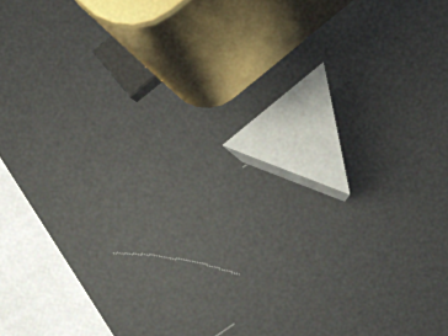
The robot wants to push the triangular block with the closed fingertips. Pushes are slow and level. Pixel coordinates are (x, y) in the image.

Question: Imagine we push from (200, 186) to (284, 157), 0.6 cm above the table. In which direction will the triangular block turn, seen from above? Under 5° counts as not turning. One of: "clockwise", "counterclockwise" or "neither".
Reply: clockwise
